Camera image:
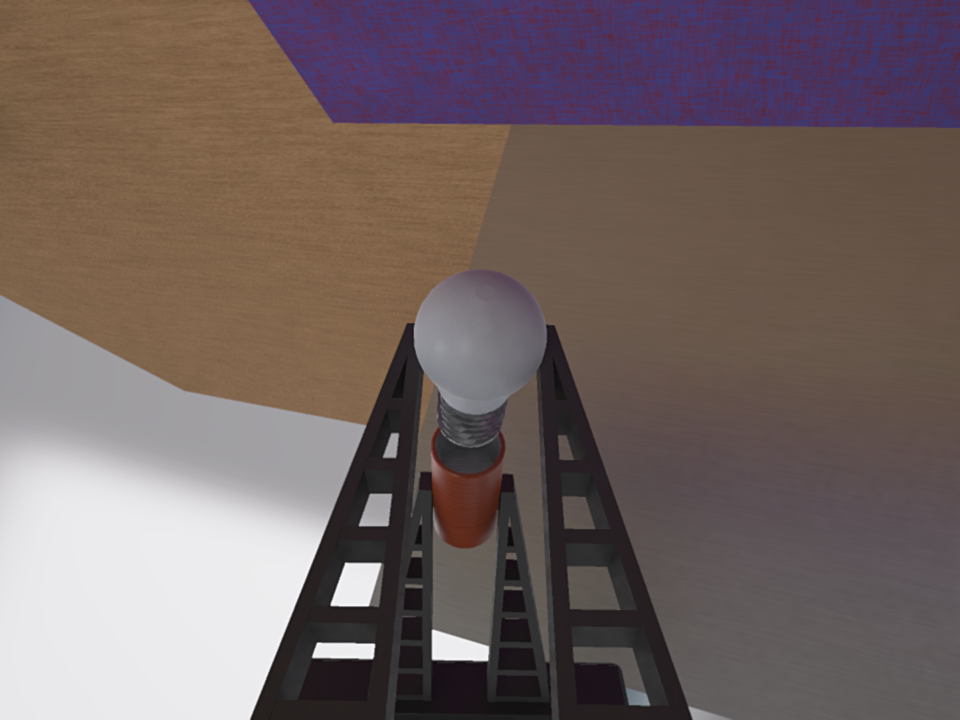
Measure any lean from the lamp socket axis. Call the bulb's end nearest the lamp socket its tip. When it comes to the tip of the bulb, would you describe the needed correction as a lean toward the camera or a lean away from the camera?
Toward
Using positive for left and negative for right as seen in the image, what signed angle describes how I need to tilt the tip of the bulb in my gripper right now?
-2°
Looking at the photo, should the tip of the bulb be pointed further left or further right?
It should be pointed further right.
